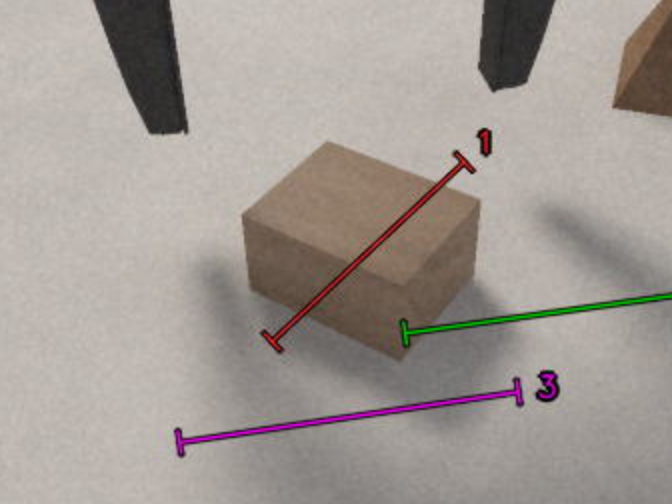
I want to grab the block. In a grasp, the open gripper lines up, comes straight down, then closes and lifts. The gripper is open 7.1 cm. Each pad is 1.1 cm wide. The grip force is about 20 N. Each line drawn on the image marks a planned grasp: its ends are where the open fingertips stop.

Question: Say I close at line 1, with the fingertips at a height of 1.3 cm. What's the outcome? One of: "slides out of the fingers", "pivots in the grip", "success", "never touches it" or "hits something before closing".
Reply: success
